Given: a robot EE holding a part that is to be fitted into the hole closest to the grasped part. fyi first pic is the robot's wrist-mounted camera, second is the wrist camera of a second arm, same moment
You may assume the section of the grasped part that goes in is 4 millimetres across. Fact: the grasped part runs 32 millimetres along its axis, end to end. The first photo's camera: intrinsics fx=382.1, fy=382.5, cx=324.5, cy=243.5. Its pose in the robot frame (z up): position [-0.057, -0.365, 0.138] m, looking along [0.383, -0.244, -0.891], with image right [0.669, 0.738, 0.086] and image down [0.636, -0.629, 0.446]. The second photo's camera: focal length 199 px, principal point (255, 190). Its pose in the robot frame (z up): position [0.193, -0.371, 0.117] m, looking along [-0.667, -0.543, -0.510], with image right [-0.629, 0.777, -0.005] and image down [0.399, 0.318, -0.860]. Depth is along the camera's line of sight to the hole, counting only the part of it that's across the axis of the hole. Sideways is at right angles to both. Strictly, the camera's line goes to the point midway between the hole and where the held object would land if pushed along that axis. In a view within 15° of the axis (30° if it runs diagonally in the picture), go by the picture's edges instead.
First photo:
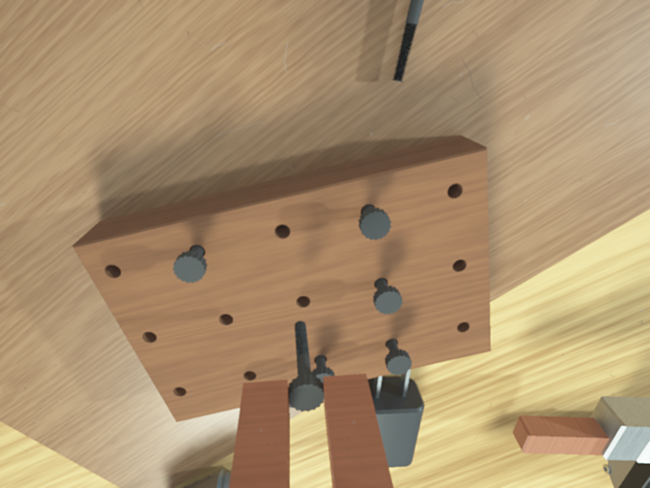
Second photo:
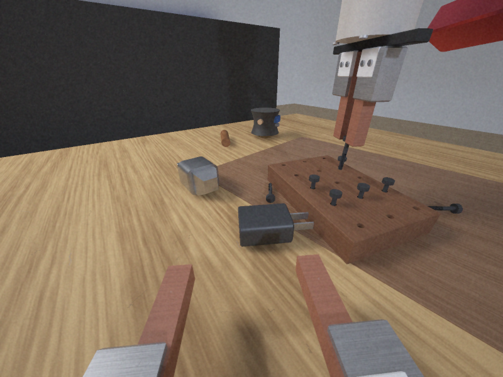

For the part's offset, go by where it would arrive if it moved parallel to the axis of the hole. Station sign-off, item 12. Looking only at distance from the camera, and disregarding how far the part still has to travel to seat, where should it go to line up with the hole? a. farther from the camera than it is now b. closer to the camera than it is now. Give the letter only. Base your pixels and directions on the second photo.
b
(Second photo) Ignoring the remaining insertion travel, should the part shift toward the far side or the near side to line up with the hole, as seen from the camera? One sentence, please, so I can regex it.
It should shift toward the near side.
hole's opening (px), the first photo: (303, 301)
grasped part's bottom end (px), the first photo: (300, 325)
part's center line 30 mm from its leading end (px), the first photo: (306, 393)
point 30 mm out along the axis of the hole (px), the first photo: (306, 360)
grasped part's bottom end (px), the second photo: (340, 169)
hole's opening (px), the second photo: (337, 182)
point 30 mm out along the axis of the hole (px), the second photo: (344, 154)
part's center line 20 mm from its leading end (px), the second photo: (345, 149)
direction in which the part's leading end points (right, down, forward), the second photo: [-0.04, 0.85, 0.53]
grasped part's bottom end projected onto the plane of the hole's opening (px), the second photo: (337, 181)
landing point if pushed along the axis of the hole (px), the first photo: (299, 300)
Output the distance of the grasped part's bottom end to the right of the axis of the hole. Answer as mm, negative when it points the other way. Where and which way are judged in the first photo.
-1.5
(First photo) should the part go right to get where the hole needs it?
yes
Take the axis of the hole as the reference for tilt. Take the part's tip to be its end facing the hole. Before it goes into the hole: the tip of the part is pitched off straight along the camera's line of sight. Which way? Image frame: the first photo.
Away from the lens
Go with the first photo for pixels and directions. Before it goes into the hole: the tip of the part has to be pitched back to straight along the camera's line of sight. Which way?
Toward the lens
